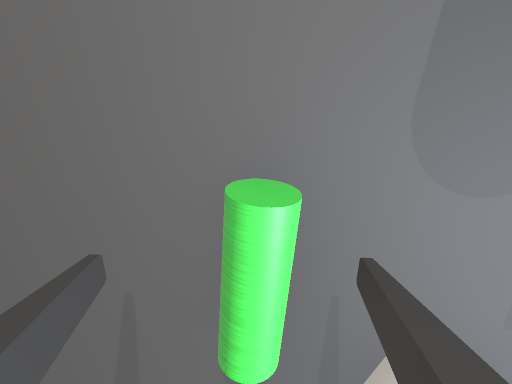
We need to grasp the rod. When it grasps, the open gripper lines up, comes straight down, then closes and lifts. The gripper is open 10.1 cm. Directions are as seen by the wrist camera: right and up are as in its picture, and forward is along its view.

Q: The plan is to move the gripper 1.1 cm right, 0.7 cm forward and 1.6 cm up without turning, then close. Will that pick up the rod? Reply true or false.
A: true

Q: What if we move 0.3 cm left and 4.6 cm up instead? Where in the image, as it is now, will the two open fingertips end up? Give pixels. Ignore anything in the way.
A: (97, 150) and (351, 152)

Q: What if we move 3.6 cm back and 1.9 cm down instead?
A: (39, 364) and (401, 369)

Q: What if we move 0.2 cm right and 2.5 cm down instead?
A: (109, 330) and (363, 333)

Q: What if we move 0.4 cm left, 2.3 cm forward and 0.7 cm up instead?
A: (120, 240) and (334, 242)

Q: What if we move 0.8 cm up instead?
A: (104, 246) and (358, 249)

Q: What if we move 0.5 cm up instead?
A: (104, 253) and (358, 256)

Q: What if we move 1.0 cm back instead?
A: (90, 273) and (367, 276)
